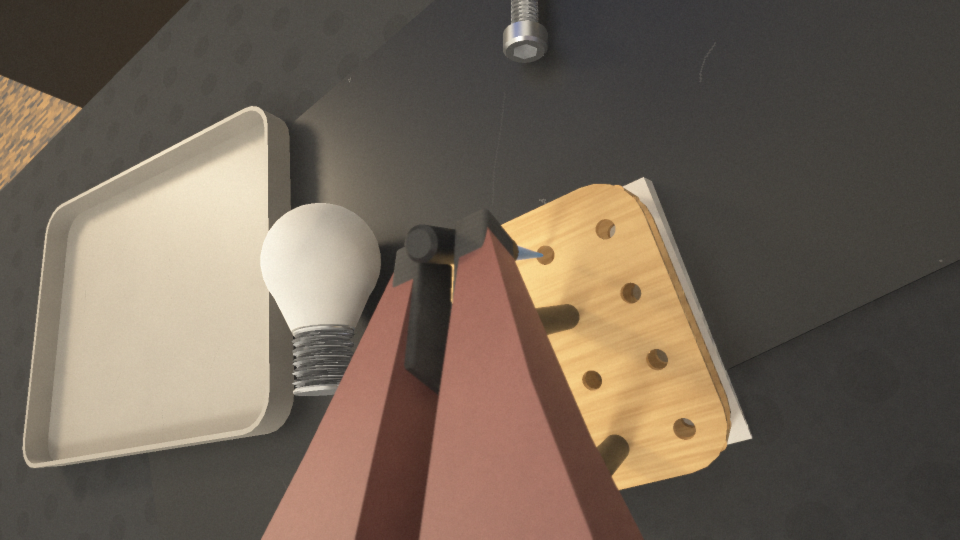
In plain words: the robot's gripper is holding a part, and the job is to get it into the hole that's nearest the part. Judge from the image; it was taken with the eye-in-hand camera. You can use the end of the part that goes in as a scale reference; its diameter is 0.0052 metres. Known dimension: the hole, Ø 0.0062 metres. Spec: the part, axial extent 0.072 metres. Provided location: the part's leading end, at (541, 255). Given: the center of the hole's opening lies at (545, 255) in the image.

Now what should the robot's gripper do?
It's lined up and straight, so push it straight in.

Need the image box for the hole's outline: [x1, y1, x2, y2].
[536, 245, 554, 264]

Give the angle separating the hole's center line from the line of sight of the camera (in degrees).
20 degrees

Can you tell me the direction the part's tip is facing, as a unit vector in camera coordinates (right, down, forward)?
[0.44, 0.01, 0.90]

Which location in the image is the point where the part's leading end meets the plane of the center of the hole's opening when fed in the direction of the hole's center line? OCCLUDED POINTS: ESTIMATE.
(545, 255)

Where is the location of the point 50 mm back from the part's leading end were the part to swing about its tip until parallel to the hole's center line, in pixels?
(468, 248)
